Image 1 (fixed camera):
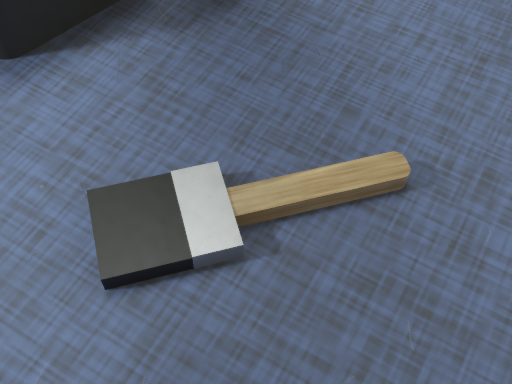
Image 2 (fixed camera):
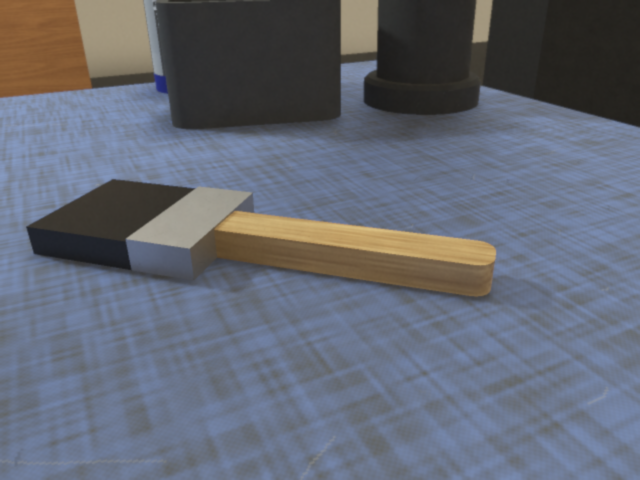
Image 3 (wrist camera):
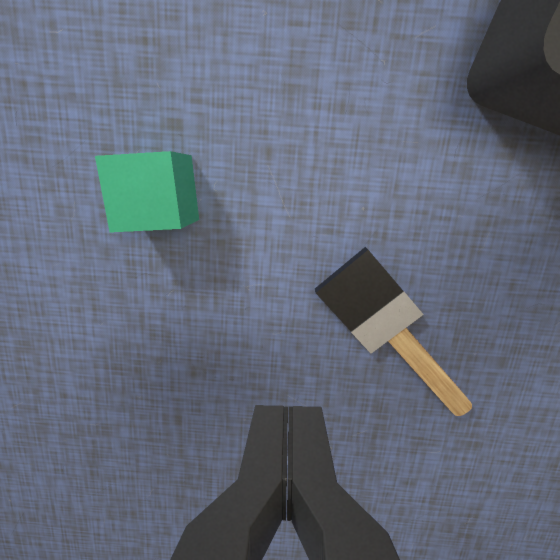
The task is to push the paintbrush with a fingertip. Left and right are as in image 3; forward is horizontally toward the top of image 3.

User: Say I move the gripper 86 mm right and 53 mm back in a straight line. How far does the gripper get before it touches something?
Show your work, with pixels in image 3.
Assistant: Path of the gripper's tip: [288, 426] to [532, 557]
Height above the table: 187 mm to 187 mm
Nothing is in the way.
Answer: All the way
